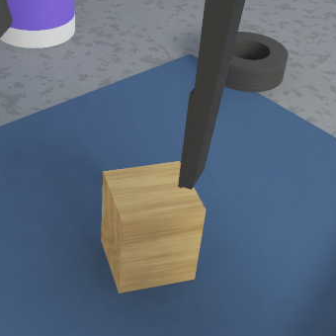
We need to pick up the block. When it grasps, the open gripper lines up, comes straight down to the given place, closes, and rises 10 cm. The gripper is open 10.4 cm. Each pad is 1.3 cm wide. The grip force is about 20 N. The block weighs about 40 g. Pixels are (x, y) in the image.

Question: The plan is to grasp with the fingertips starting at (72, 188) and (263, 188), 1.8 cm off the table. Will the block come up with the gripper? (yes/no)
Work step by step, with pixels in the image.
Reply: Way in: clear.
Between the pads: nothing. They close 0.6 cm to the side of it.
Answer: no
